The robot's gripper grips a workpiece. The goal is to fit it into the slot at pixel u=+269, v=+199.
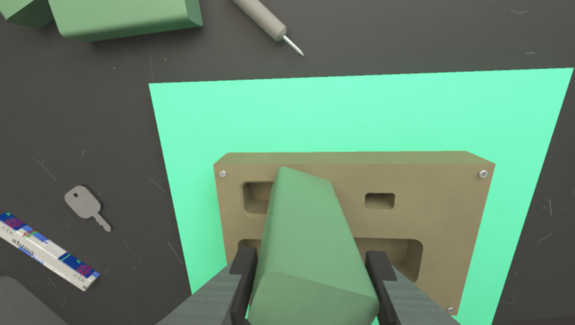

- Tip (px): (300, 188)
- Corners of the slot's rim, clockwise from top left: (241, 183), (297, 183), (298, 215), (244, 214)
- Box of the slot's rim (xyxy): [241, 183, 298, 215]
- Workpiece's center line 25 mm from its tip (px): (303, 210)
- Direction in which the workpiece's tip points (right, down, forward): [0.01, -0.31, 0.95]
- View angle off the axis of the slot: 28.9°
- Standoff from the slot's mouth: 0.0014 m
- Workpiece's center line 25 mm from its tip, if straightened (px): (299, 211)
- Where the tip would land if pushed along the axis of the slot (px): (301, 187)
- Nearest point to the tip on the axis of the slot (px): (269, 201)

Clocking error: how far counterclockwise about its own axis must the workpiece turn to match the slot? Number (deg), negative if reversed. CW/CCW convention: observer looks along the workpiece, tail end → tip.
20.1

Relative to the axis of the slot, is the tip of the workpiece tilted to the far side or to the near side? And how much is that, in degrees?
Far side, 1.2°

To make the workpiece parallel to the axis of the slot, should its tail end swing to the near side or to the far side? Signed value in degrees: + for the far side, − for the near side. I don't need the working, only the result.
1.2

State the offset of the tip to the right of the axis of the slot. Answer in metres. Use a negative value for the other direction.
0.0162

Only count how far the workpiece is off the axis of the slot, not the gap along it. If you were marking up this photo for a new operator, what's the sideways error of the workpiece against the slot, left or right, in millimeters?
Right, 16.2 mm

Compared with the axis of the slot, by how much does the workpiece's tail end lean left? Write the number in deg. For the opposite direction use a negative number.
-4.1

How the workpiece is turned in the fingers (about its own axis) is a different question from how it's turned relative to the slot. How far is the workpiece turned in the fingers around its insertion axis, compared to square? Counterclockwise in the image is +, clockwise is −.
-20.1°

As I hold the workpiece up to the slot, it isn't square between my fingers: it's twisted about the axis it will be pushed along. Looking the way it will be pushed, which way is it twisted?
Clockwise

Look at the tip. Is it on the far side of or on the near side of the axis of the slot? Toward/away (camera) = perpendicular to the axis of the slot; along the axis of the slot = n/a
Near side
